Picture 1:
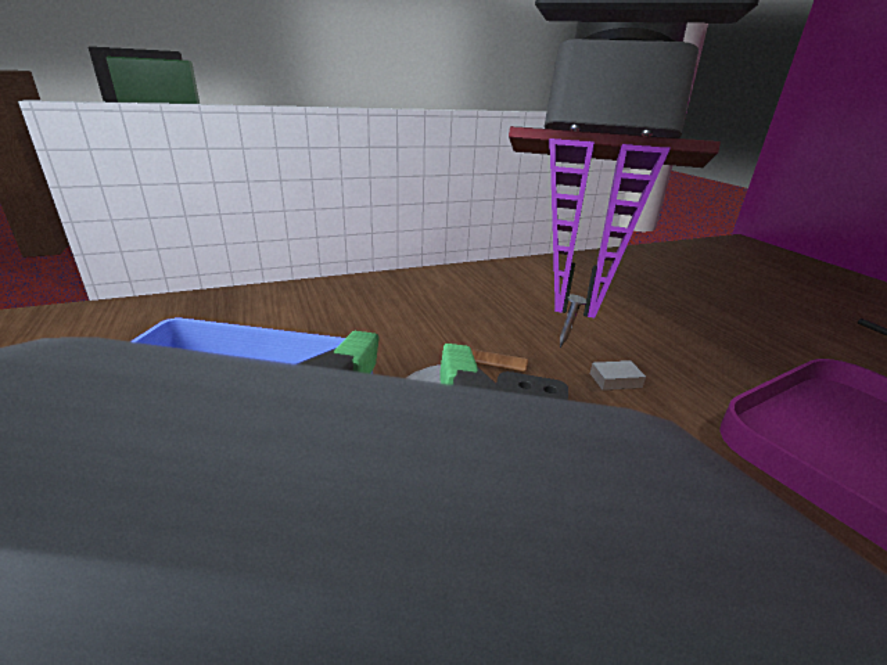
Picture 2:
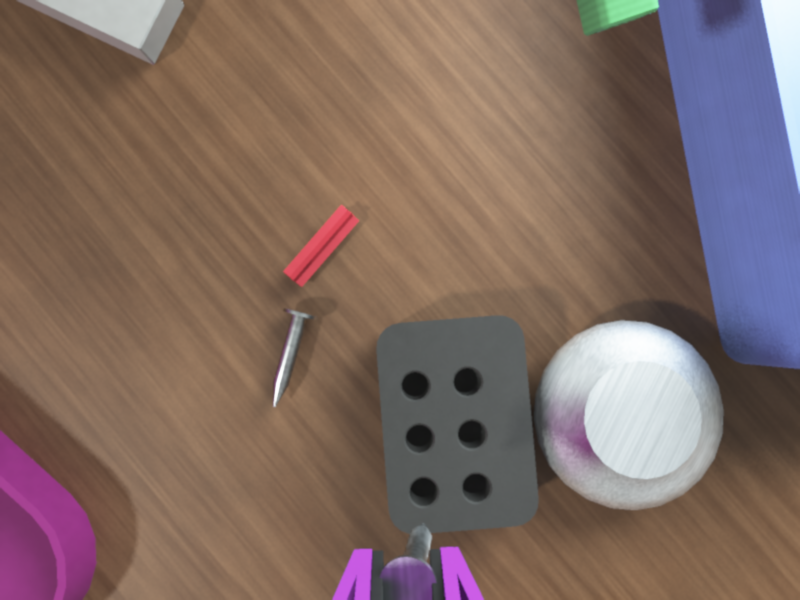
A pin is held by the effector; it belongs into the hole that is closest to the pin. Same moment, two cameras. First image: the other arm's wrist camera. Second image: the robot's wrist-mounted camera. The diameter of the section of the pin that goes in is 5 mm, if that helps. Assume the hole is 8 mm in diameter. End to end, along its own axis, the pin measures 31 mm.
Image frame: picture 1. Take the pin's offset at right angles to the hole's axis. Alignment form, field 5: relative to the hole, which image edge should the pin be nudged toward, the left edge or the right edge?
Left edge
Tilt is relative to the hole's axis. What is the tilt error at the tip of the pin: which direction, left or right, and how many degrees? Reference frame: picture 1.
Left, 8°
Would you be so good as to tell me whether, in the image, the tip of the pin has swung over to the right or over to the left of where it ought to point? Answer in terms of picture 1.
It has swung 8° over to the left.
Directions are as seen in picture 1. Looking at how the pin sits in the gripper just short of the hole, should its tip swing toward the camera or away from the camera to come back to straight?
Its tip should swing 4° away from the camera.
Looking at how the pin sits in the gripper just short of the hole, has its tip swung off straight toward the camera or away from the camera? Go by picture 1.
Its tip has swung 4° toward the camera.
